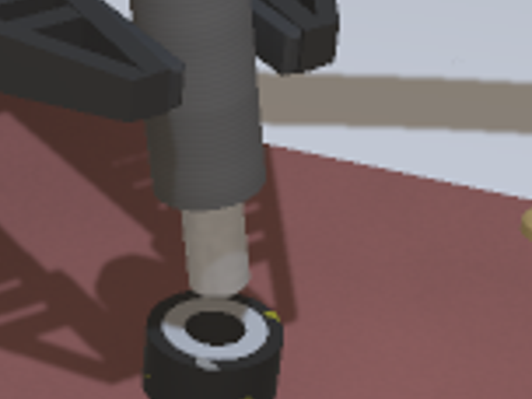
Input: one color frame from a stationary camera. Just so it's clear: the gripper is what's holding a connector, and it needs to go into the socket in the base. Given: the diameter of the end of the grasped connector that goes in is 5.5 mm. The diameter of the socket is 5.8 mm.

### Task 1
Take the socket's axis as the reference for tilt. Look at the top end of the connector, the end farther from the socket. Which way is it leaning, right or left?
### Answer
Left

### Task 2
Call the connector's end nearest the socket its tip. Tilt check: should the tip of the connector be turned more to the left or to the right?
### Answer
left

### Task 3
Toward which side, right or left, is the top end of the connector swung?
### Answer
left
